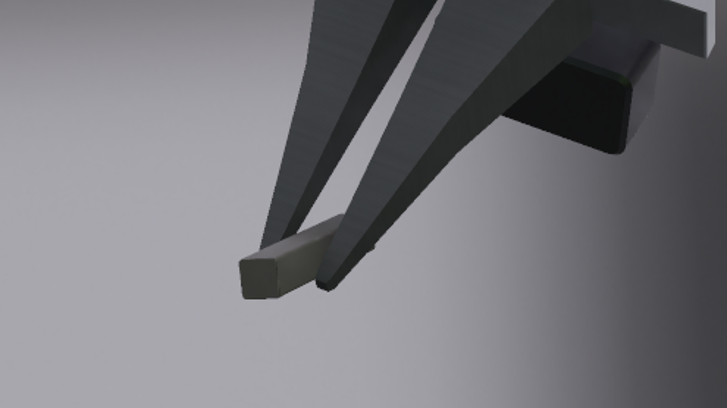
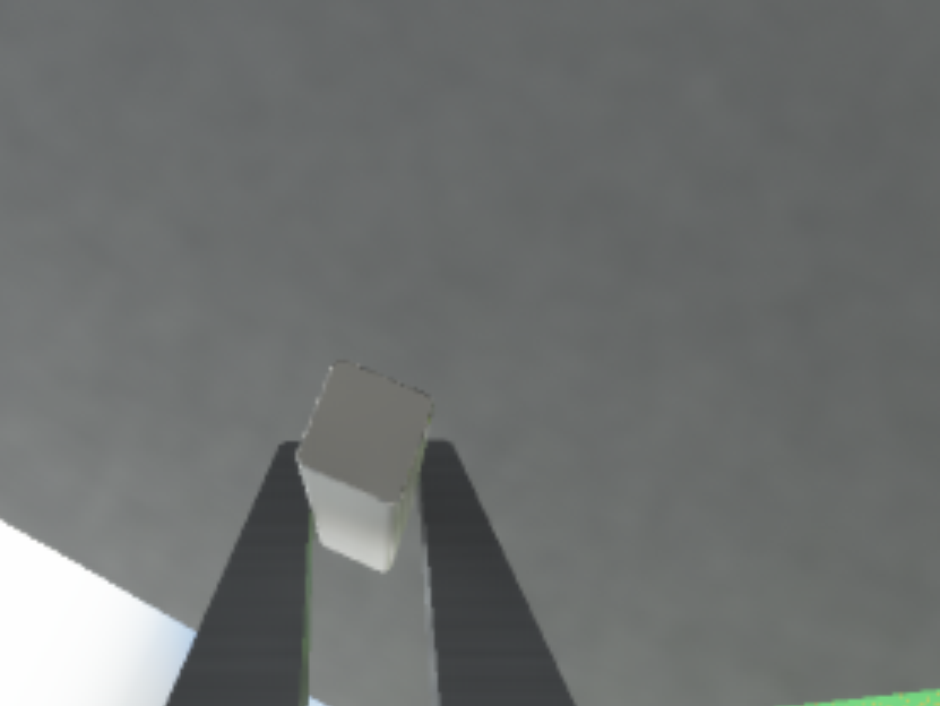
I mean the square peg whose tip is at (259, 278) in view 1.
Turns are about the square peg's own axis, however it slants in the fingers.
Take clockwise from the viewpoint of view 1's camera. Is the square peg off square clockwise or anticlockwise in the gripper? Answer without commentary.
Anticlockwise
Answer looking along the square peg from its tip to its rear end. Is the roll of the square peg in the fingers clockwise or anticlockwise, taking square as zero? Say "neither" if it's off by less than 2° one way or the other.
Anticlockwise
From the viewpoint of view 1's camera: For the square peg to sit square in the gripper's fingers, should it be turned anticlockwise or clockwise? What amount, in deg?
Clockwise, 23°
